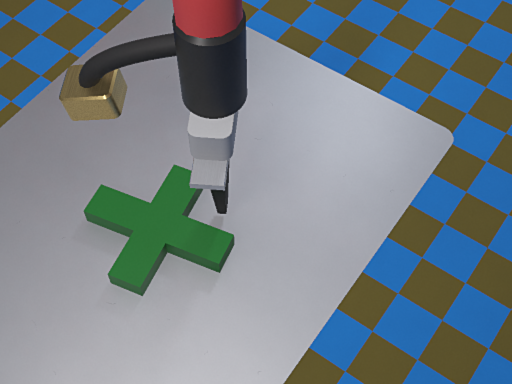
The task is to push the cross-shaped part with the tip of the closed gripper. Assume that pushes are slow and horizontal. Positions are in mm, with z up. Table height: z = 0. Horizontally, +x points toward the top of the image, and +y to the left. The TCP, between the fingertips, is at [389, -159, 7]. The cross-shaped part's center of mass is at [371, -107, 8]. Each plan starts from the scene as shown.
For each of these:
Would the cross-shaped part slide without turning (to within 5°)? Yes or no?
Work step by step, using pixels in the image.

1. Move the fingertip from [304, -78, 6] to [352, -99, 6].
Center of mass: [159, 227]
Path: [114, 304] to [146, 248]
Looking along the push, its line passes 1 mm left of the center of mass.
That leaves almost no lever to turn it.
Answer: Yes

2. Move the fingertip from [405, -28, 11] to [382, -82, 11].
Center of mass: [159, 227]
Path: [65, 189] to [127, 213]
The line of the push goes through the center of mass.
That leaves almost no lever to turn it.
Answer: Yes

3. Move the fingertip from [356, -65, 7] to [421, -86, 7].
Center of mass: [159, 227]
Path: [104, 244] to [138, 176]
Looking along the push, its line passes 36 mm left of the center of mass.
Pushing on the left turns it clockwise.
Answer: No

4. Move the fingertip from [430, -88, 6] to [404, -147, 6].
Center of mass: [159, 227]
Path: [141, 168] to [210, 193]
Looking along the push, its line passes 47 mm left of the center of mass.
Pushing on the left turns it clockwise.
Answer: No

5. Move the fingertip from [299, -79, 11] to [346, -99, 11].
Center of mass: [159, 227]
Path: [113, 307] to [145, 252]
Looking along the push, its line passes 2 mm right of the center of mass.
That leaves almost no lever to turn it.
Answer: Yes
